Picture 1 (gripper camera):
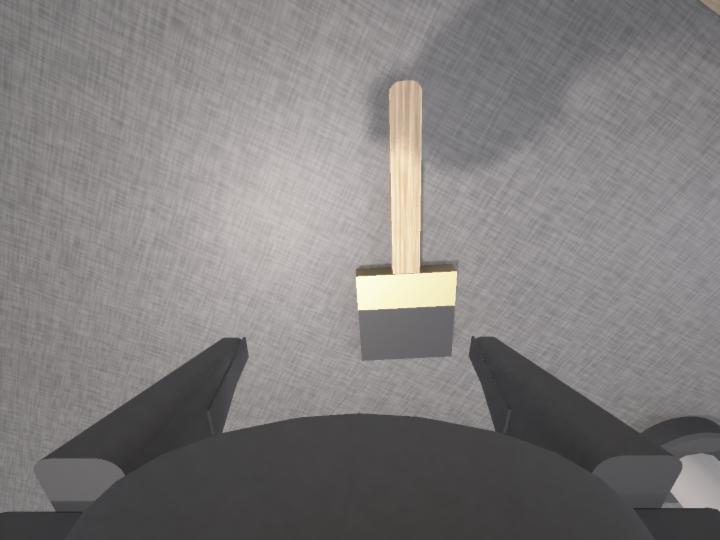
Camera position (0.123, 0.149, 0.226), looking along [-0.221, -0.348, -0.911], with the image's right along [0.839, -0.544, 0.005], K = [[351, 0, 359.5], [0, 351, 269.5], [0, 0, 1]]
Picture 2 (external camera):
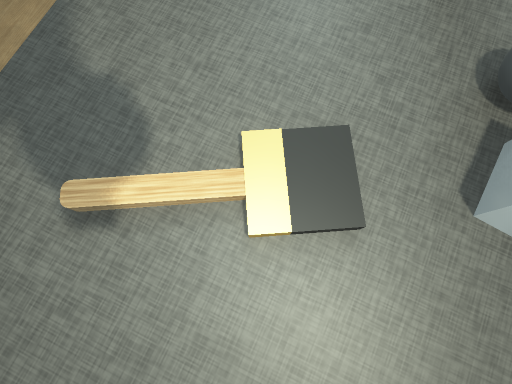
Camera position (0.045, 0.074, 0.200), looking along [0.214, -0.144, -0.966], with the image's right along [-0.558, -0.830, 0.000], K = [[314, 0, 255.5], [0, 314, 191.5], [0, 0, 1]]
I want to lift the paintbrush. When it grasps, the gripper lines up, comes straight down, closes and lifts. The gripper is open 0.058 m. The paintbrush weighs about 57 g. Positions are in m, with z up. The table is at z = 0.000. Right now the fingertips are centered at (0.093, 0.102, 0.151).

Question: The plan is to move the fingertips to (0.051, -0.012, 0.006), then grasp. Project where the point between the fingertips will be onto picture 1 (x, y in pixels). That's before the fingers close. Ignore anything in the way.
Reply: (393, 358)

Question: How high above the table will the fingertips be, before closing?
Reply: 0.006 m

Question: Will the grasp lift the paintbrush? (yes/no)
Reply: no

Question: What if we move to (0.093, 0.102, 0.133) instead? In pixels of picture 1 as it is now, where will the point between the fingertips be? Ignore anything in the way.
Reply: (358, 310)

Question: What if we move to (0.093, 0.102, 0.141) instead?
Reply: (360, 325)

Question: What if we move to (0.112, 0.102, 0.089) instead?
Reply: (396, 232)

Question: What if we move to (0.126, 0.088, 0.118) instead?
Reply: (462, 271)

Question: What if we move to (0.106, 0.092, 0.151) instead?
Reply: (422, 351)

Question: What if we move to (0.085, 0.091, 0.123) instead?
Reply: (357, 328)

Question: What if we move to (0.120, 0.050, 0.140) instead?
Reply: (518, 399)
